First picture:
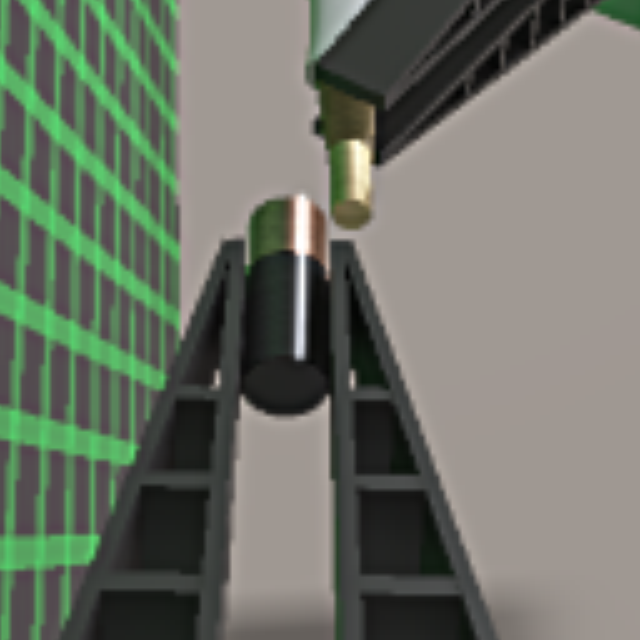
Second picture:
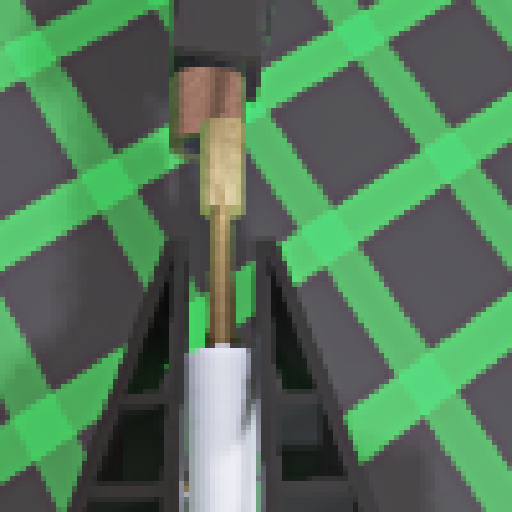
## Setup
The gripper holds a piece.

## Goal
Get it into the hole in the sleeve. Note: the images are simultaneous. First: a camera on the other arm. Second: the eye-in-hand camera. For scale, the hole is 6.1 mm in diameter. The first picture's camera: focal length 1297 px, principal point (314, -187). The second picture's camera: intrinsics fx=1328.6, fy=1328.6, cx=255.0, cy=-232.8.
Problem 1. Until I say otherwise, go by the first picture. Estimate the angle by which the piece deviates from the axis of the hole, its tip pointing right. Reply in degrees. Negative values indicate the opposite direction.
0

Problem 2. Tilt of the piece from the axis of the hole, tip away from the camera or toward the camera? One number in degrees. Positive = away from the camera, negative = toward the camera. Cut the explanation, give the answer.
0

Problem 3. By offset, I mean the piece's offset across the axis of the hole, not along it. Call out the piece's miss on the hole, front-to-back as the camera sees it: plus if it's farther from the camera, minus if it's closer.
-2 mm

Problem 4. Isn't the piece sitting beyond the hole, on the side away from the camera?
No

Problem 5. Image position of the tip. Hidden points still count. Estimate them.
(351, 215)

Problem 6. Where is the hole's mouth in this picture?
(288, 225)

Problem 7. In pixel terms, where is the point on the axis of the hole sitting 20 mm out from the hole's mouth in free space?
(290, 119)

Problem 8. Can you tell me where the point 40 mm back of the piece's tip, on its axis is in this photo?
(344, 22)

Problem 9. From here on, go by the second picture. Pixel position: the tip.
(220, 124)

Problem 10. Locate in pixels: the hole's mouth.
(206, 146)

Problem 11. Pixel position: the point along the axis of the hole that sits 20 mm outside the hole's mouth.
(206, 308)

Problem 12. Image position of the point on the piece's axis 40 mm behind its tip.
(221, 486)

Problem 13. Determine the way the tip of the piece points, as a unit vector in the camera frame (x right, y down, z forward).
[-0.02, -0.80, 0.60]

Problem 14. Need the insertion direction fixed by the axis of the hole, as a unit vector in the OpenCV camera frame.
[-0.02, -0.80, 0.60]

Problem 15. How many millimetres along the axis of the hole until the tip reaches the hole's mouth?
0 mm

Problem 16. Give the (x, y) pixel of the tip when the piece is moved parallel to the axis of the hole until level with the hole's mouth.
(220, 123)

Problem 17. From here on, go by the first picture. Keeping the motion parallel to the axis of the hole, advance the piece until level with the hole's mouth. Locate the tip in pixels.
(351, 216)
